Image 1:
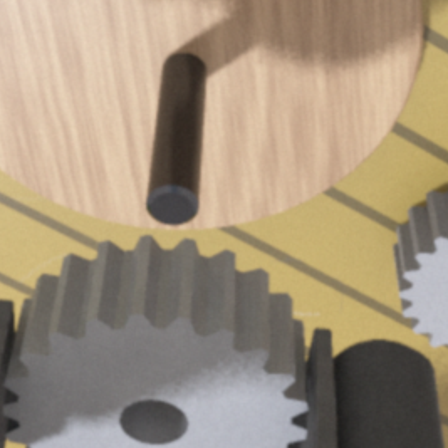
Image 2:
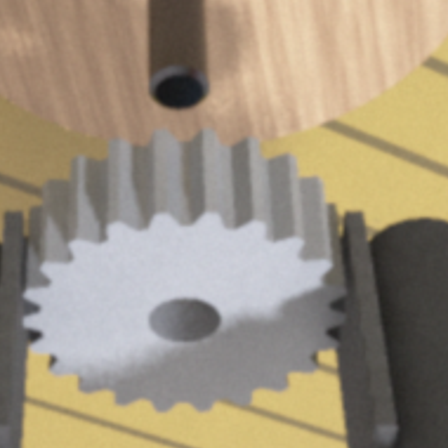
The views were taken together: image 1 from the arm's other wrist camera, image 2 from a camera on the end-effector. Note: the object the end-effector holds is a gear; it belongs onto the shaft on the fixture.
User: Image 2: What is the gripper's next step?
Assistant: It's lined up and straight, so guide it straight on.
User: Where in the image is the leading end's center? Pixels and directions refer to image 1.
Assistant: (161, 340)
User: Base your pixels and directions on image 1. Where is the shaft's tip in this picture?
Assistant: (172, 209)
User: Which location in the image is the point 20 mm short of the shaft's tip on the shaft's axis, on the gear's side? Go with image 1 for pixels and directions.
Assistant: (160, 338)
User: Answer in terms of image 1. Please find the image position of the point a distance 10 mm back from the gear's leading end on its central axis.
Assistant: (154, 420)
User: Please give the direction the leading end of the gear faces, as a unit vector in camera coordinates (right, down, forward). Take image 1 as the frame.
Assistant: [0.05, -0.52, 0.85]
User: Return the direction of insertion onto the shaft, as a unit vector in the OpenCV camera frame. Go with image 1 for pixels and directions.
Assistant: [0.05, -0.52, 0.85]
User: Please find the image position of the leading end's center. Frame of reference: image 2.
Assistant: (182, 237)
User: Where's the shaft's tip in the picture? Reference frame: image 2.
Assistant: (179, 92)
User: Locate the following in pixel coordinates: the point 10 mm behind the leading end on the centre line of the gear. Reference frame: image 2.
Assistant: (184, 318)
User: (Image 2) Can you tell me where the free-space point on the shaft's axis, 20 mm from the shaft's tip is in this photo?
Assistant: (183, 235)
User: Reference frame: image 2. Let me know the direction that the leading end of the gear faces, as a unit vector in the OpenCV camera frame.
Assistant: [0.00, -0.77, 0.64]
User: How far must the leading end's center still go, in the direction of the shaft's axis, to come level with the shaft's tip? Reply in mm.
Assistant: 20.3 mm
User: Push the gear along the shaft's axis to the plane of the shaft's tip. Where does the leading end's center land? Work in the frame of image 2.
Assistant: (178, 92)
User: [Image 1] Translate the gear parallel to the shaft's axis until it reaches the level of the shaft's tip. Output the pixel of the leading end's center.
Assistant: (172, 209)
